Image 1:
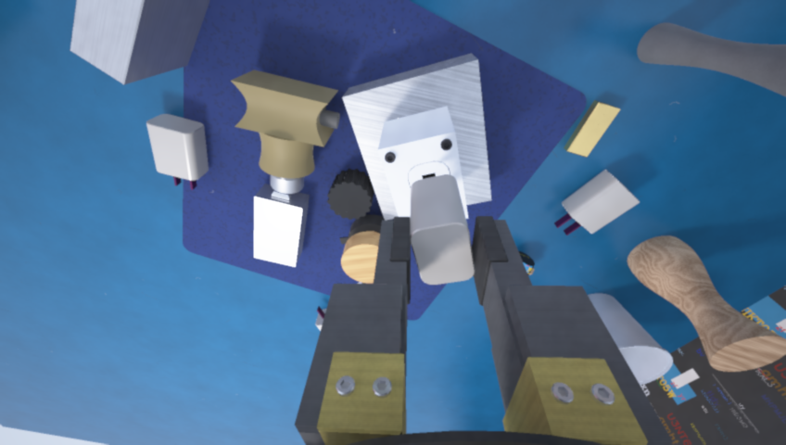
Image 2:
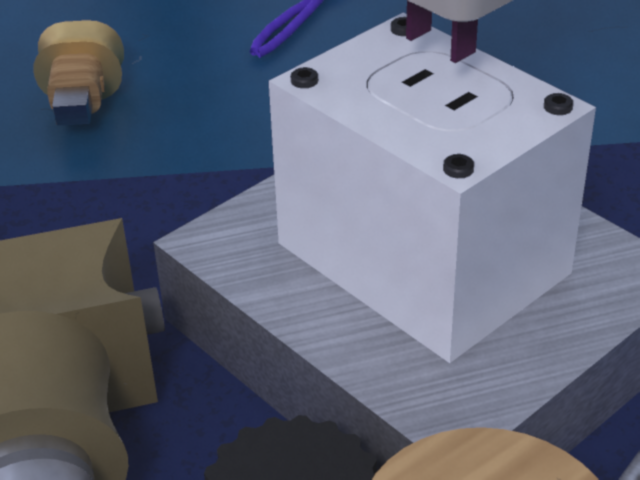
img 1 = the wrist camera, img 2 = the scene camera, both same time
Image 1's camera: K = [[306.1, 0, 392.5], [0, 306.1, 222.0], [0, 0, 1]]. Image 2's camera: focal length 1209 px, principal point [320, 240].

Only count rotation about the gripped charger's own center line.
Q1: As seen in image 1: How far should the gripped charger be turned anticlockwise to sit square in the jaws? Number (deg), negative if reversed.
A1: -12.5

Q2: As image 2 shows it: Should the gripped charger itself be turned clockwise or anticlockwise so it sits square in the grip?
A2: clockwise

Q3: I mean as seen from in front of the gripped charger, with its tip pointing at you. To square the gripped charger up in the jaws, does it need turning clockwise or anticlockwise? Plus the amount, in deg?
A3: anticlockwise, 12.5°

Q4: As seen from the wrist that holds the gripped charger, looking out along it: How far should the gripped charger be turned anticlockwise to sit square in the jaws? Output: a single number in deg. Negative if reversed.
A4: -12.5
